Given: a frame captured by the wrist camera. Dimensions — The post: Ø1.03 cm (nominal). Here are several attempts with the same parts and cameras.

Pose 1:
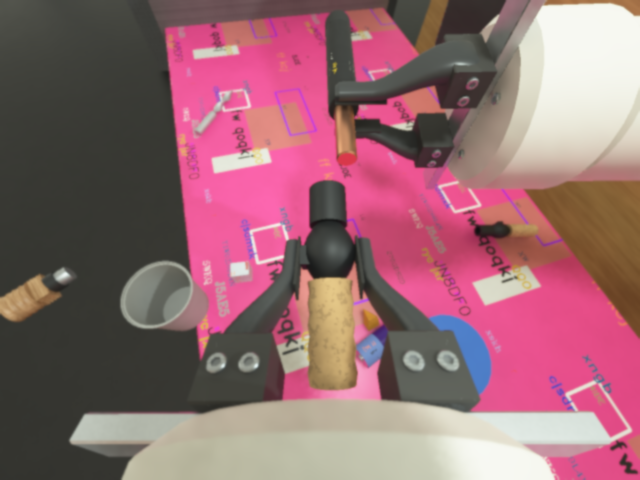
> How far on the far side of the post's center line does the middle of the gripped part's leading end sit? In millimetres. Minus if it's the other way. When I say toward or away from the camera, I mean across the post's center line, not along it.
2.3
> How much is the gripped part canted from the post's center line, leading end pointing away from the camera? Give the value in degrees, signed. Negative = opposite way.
-7
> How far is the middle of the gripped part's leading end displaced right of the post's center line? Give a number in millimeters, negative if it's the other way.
-10.0
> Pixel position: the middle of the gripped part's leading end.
[327, 189]
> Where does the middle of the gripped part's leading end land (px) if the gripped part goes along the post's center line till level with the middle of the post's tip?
[326, 164]

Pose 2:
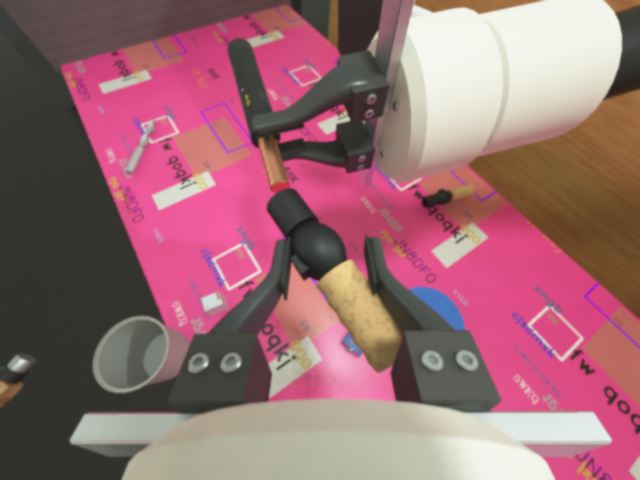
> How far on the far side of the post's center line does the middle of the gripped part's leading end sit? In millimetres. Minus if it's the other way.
-4.8
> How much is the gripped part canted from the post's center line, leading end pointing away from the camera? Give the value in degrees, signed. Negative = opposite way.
1
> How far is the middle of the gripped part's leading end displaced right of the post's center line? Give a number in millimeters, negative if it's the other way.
-1.1
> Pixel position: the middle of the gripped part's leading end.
[282, 201]
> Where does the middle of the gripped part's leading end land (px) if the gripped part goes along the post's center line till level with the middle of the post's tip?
[276, 182]
